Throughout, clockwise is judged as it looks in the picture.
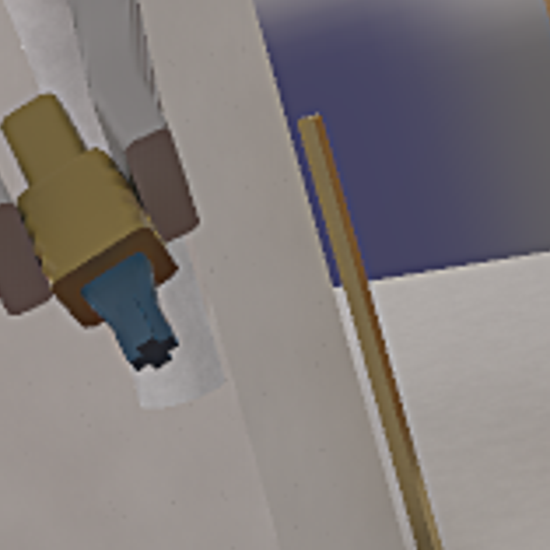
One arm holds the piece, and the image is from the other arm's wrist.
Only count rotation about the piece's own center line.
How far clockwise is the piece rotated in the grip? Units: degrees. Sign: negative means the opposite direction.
-11
